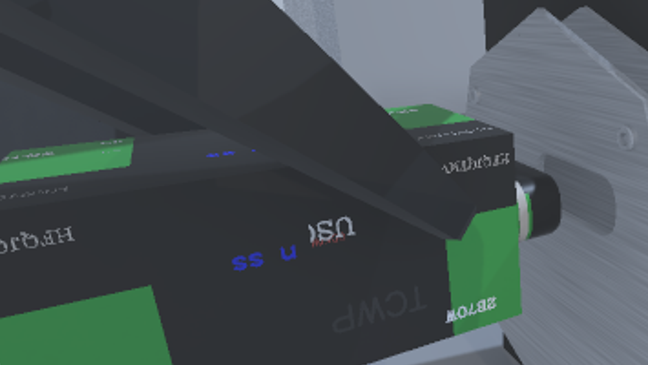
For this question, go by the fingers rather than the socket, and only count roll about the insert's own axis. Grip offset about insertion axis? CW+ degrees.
+17°
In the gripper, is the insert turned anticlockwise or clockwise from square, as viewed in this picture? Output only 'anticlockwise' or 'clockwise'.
clockwise
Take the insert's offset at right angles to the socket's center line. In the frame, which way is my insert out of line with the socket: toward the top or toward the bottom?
top
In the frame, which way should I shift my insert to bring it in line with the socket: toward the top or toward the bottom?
bottom
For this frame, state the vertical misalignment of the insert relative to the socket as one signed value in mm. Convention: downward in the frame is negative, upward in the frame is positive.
+2.7 mm
